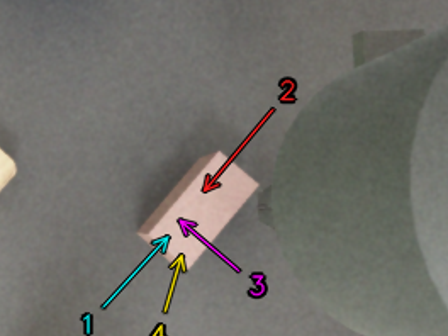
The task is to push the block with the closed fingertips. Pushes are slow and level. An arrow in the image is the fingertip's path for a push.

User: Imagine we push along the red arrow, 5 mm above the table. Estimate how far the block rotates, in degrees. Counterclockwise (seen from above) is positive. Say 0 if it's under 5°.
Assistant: 0
